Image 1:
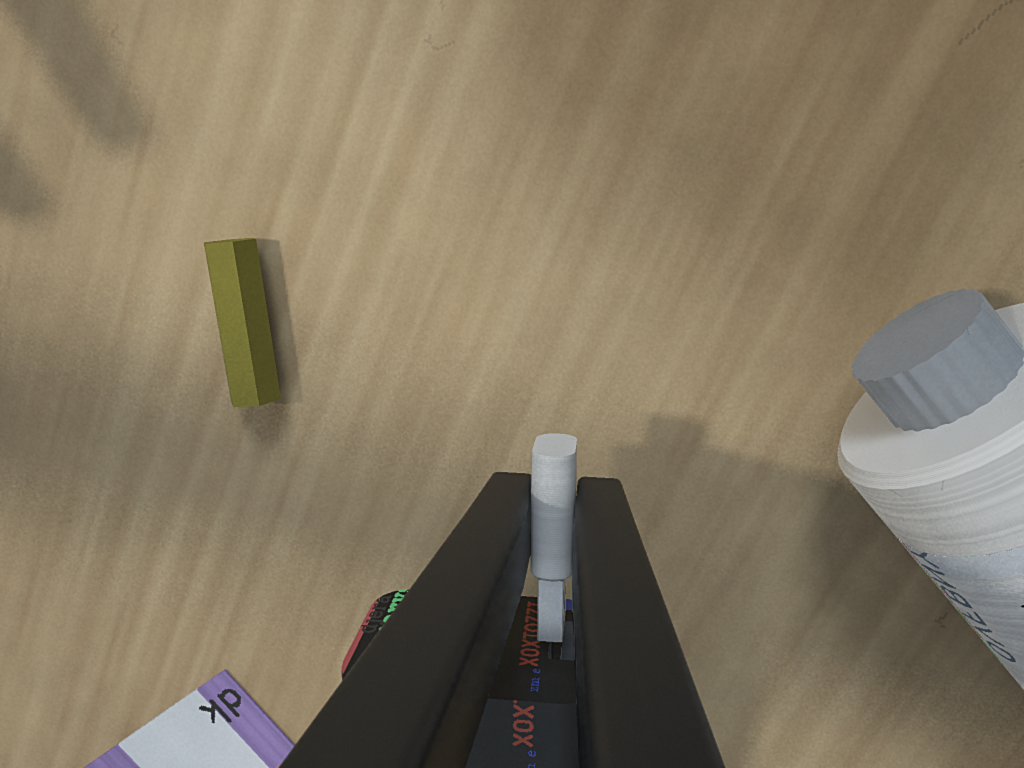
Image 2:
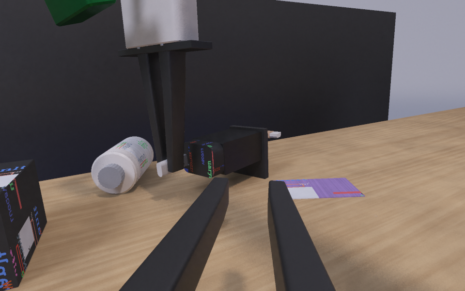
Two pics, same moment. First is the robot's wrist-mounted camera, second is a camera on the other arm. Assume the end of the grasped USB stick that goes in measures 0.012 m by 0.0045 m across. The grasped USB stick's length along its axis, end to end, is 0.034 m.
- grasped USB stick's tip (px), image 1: (551, 625)
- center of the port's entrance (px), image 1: (562, 639)
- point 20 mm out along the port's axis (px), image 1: (566, 540)
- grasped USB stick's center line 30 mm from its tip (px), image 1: (554, 468)
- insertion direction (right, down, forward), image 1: [-0.01, 0.97, 0.26]
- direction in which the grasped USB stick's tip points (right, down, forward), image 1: [-0.01, 0.98, 0.21]
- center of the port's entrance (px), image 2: (187, 159)
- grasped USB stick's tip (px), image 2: (185, 159)
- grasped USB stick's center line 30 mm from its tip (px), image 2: (162, 168)
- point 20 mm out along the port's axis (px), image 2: (172, 164)
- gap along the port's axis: 3 mm
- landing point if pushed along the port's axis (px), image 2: (188, 158)
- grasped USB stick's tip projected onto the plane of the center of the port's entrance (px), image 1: (551, 642)

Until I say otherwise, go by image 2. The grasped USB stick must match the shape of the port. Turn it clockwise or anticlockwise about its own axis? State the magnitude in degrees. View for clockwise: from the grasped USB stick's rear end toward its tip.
anticlockwise, 1 degree

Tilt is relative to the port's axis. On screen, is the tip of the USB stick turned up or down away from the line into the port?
up

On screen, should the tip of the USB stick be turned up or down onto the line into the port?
down

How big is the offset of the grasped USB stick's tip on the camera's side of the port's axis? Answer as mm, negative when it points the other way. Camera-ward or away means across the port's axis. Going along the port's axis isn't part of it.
2

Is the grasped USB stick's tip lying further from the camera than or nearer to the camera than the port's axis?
nearer

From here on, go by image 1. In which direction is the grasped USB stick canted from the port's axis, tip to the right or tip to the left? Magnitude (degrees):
right, 1 degree

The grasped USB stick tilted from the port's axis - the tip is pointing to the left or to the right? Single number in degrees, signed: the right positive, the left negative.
1

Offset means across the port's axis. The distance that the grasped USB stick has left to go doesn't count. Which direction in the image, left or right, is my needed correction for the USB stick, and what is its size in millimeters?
Right, 2 mm
